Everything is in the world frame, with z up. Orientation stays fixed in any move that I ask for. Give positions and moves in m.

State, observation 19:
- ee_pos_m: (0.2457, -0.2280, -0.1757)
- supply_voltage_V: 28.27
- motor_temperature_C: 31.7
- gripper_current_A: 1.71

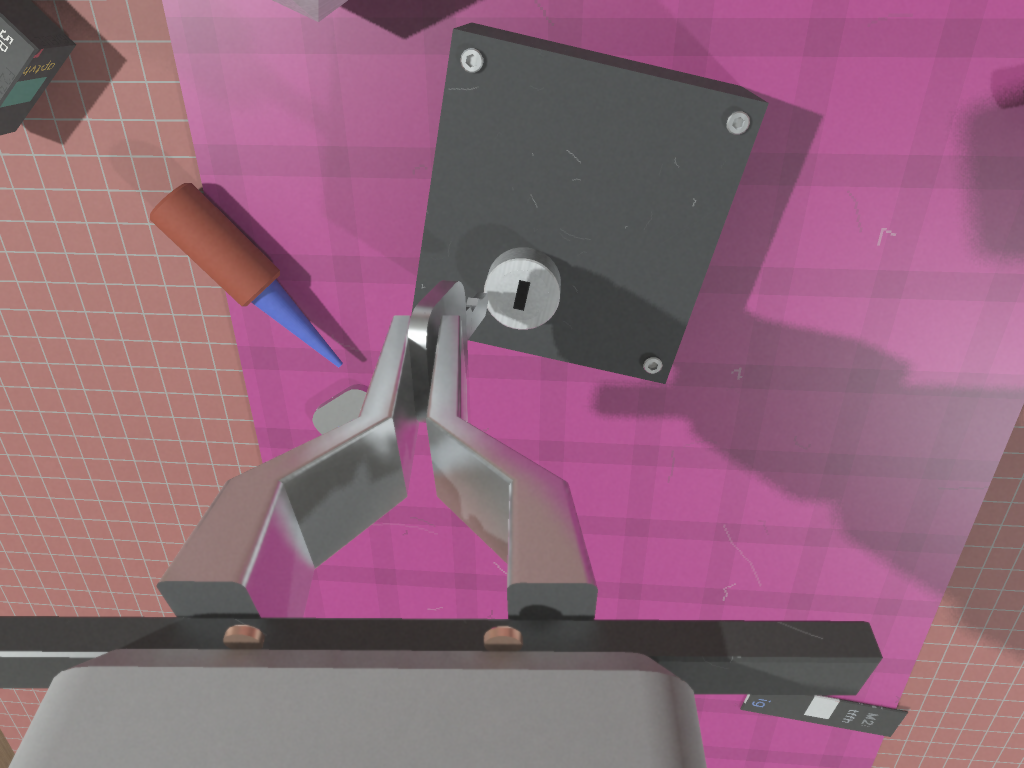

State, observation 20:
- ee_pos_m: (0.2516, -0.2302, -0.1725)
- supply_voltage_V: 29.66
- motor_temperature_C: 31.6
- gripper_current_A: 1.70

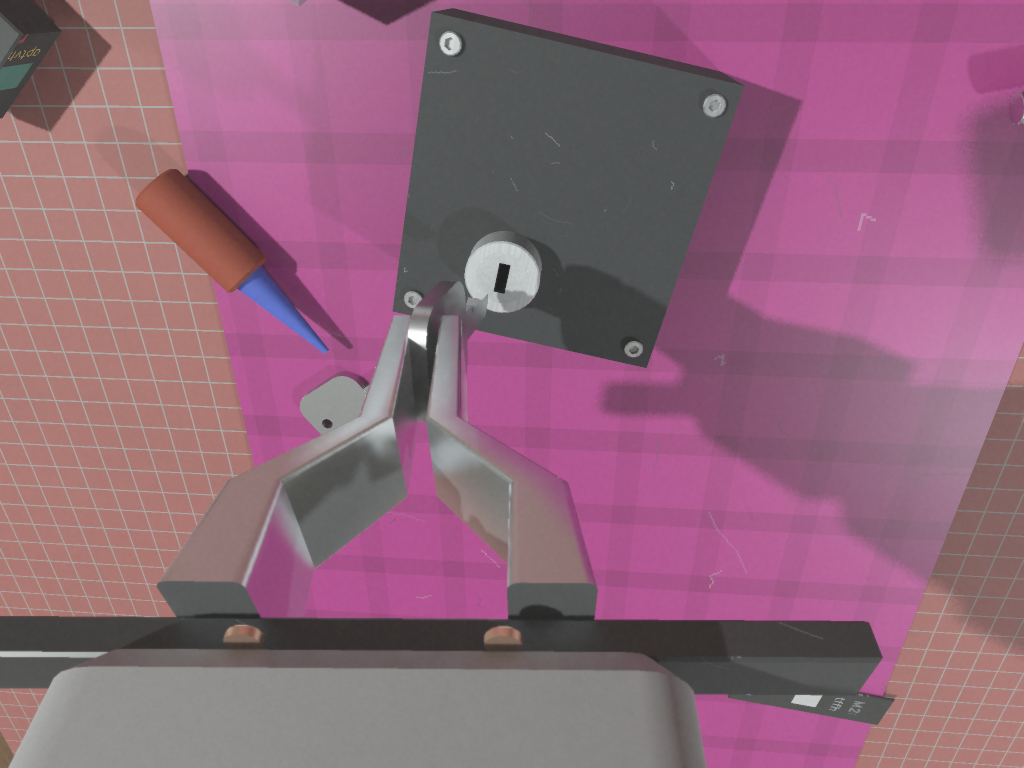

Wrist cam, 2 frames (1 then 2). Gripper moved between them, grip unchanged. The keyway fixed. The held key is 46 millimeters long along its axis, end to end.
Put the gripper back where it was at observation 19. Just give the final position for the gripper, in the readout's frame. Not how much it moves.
(0.2457, -0.2280, -0.1757)
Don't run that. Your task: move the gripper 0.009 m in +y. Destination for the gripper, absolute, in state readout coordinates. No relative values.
(0.2516, -0.2212, -0.1725)
